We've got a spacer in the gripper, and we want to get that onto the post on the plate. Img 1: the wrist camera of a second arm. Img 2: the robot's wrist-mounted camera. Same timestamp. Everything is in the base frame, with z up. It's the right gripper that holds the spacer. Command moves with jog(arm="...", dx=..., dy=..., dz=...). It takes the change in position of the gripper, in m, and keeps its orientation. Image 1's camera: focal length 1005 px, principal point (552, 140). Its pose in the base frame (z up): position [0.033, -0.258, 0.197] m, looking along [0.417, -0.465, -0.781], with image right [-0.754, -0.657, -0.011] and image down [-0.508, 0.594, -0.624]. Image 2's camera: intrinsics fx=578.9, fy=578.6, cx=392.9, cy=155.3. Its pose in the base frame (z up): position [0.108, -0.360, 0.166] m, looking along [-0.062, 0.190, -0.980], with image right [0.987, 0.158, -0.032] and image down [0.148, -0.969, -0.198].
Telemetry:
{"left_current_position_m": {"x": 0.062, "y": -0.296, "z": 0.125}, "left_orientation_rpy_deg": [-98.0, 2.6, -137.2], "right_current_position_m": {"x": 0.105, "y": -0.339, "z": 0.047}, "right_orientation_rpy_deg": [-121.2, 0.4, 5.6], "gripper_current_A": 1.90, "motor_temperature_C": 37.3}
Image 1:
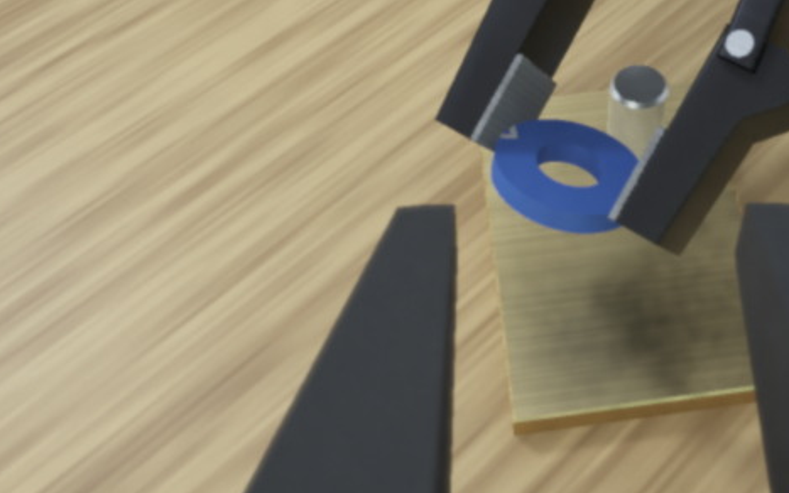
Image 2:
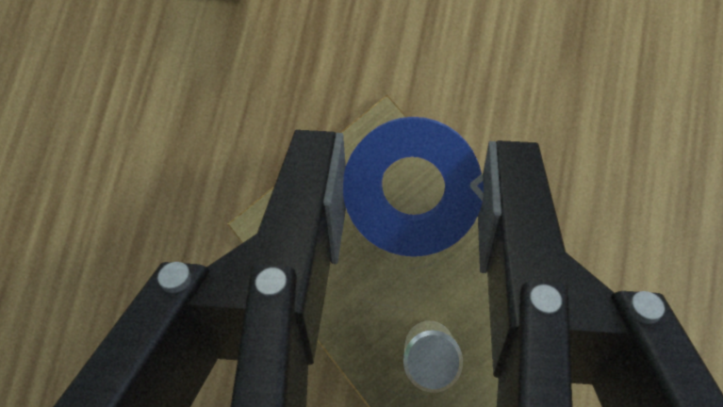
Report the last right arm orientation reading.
[-121.2, 0.4, 5.6]
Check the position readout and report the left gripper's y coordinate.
-0.296
